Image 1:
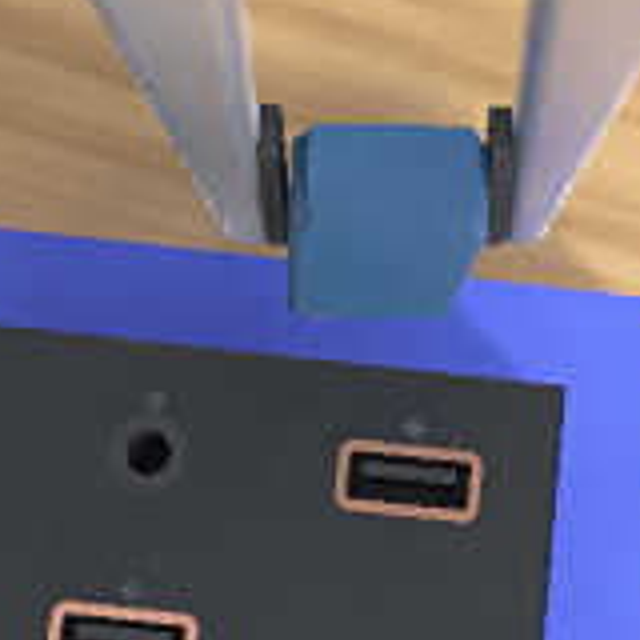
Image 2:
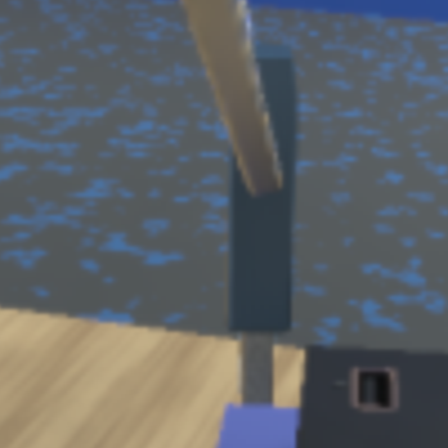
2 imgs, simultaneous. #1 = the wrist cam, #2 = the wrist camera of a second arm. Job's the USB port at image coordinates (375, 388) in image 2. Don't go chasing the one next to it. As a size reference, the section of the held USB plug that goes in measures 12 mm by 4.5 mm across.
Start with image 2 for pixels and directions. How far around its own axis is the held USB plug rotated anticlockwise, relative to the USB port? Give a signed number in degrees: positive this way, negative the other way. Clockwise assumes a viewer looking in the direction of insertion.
6
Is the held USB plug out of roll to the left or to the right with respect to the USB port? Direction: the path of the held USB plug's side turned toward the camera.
Right
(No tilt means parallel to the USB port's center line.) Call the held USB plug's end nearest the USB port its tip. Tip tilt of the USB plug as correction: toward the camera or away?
As correction, the tip should be tilted 3° away from the camera.
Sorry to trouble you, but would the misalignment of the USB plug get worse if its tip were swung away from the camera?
No
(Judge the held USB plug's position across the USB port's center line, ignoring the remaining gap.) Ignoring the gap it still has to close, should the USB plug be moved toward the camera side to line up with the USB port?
No
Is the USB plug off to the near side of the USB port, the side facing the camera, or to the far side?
near
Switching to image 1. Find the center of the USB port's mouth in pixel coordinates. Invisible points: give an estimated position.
(408, 480)
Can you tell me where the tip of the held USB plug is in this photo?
(364, 296)
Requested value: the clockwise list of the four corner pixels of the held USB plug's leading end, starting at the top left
(305, 274), (422, 276), (422, 318), (305, 317)
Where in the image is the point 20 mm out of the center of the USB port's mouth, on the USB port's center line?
(411, 460)
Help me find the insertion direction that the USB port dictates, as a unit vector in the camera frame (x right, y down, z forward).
[-0.02, 0.24, 0.97]
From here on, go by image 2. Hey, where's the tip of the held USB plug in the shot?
(255, 390)
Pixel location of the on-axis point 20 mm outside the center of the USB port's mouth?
(384, 267)
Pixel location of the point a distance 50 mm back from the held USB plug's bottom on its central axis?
(264, 50)
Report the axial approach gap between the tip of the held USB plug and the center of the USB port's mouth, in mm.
1.8 mm
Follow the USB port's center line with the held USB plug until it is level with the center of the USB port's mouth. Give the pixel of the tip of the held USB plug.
(255, 401)
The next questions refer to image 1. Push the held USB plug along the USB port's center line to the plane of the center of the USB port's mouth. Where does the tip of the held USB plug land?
(364, 300)
